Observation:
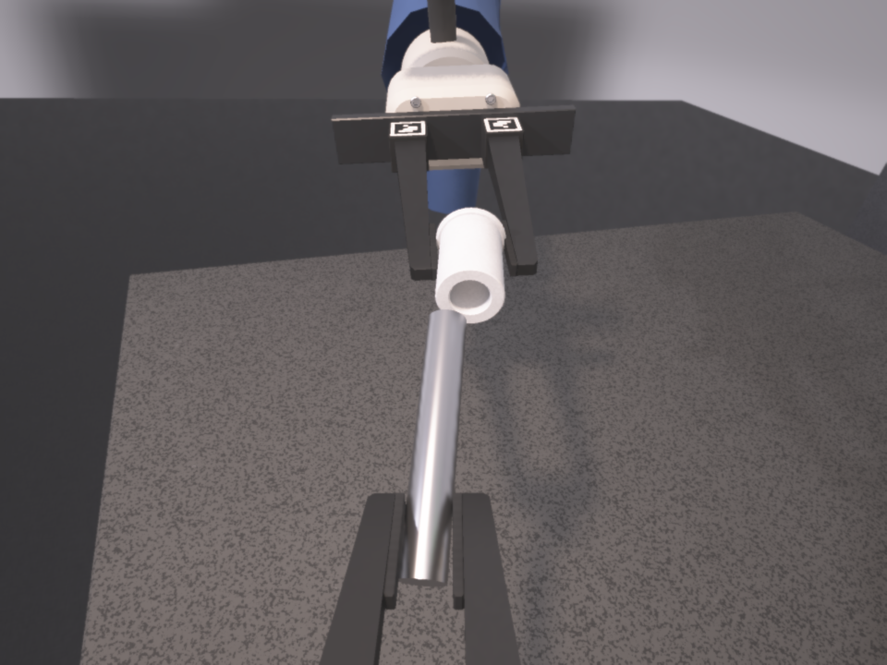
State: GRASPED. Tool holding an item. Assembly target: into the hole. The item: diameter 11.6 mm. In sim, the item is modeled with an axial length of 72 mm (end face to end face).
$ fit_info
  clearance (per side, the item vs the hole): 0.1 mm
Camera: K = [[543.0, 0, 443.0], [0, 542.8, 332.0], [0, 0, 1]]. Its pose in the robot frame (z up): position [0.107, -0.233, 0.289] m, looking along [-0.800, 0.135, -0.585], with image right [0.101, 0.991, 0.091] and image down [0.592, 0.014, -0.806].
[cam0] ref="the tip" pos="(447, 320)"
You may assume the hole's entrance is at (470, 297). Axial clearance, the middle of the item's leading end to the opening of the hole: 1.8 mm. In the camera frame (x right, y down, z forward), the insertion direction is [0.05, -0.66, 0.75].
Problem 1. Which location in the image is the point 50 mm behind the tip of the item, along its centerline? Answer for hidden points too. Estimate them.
(431, 487)
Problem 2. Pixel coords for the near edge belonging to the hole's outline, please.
(470, 281)
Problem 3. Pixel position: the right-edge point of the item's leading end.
(466, 321)
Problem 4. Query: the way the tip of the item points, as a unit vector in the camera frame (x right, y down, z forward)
[0.08, -0.84, 0.54]
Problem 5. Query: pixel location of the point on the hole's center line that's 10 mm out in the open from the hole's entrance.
(469, 319)
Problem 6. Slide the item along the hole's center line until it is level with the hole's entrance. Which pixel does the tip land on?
(447, 316)
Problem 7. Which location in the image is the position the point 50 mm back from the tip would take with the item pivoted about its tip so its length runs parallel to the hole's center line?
(438, 461)
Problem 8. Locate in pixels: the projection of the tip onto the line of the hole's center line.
(469, 301)
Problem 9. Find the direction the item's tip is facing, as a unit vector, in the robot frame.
[-0.92, 0.14, 0.37]
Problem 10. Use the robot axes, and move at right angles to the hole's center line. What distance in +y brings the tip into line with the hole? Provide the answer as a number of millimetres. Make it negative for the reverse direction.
6
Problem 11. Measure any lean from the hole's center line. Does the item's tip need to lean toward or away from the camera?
It needs to lean away from the camera.
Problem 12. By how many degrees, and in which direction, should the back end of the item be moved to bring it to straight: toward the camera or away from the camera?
16°, toward the camera
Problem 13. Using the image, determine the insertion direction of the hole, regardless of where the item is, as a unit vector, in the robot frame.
[-0.99, 0.14, 0.10]
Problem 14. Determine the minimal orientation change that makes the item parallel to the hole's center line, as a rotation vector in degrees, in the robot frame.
[-2, -16, 1]
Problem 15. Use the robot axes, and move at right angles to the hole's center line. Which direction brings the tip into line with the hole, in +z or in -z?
+z
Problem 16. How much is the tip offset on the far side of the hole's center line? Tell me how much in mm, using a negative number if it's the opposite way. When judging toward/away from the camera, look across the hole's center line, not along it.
8
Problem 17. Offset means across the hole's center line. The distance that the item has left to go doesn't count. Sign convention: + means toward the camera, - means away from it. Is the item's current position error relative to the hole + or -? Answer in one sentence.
The error is -.
